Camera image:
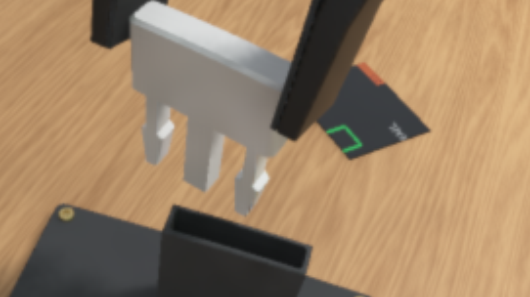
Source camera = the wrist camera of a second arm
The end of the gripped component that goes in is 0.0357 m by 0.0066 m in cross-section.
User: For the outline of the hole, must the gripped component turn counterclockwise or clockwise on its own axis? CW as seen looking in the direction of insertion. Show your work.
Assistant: Across its lower end, its midline runs from [151, 153] to [251, 209]
Matched to the hole, that would run from [144, 164] to [258, 196]
So it's rolled about 17° clockwise
So: counterclockwise
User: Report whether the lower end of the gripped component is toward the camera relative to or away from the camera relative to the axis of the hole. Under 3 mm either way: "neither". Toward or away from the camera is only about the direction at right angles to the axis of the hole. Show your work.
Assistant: Lower end at [200, 179], hole at [238, 237]
Gap along the axis ≈ 4.7 mm
Pushed straight in, it lands at [199, 191]
Its miss has a component of 38.4 px away from the camera
Scale that way ≈ 2.89 px/mm
Offset = 38.4 / 2.89 = 13.3 mm
So: away
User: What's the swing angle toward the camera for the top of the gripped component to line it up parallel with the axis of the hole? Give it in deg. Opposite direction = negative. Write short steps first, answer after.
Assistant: If it were straight, the gripped component would be seen about 41° from end-on
It's seen about 38° from end-on
Its top leans 41 - 38 = 3° toward the camera, so its lower end points away from the camera
So: -3
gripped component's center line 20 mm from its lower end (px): [206, 130]
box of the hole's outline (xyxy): [167, 207, 307, 270]
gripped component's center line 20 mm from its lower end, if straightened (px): [207, 127]
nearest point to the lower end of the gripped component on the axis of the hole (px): [241, 227]
